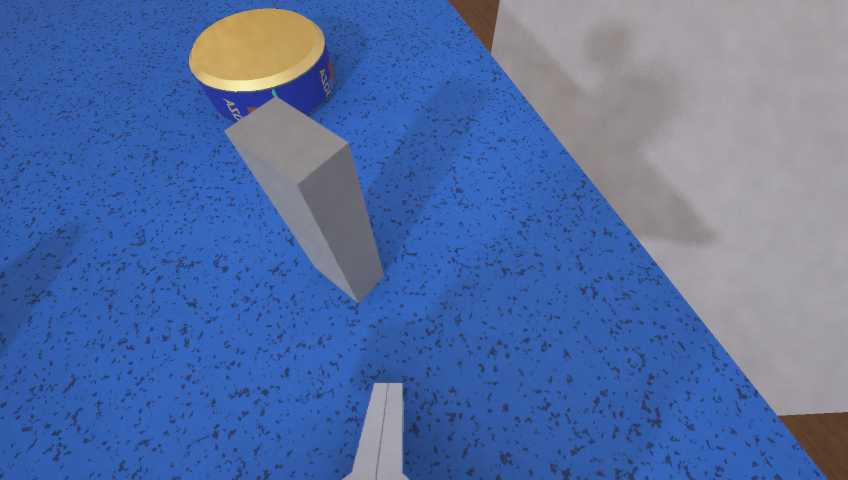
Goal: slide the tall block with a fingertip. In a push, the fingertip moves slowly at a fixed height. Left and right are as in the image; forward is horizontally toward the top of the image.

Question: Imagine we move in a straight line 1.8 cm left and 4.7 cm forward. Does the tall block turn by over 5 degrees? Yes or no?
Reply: No

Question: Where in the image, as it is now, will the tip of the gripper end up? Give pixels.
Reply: [356, 289]

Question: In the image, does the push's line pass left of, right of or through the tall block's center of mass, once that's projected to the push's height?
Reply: Through it
